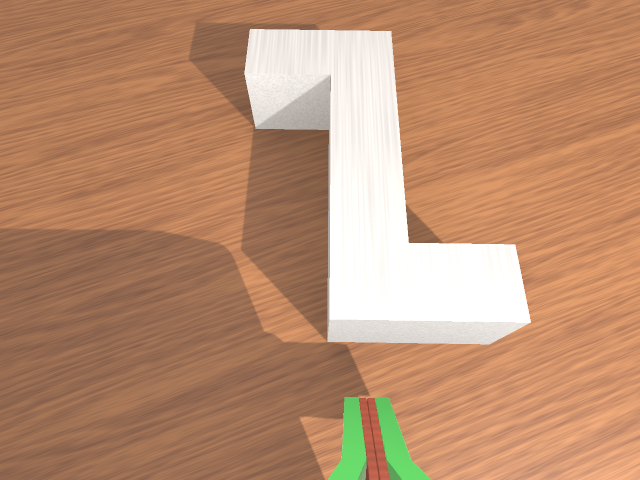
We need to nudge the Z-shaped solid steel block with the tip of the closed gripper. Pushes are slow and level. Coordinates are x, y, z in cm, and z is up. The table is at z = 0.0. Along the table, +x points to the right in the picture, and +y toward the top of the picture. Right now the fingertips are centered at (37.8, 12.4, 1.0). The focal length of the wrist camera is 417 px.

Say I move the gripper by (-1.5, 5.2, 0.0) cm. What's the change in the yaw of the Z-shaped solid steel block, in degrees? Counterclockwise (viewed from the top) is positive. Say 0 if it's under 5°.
-8
